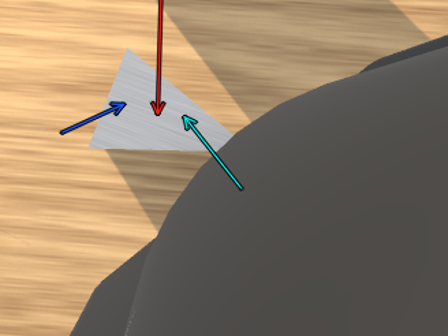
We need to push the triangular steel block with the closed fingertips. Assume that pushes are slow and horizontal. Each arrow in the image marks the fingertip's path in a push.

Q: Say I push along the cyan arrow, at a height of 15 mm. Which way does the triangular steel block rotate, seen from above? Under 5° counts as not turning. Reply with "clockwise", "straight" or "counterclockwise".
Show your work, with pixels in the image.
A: The push goes from [241, 188] to [184, 117].
In the image, it goes mostly up.
The center of mass is at [158, 116].
The push's line passes right of the center of mass.
Pushing up, right of the center of mass, turns it counterclockwise.
Answer: counterclockwise
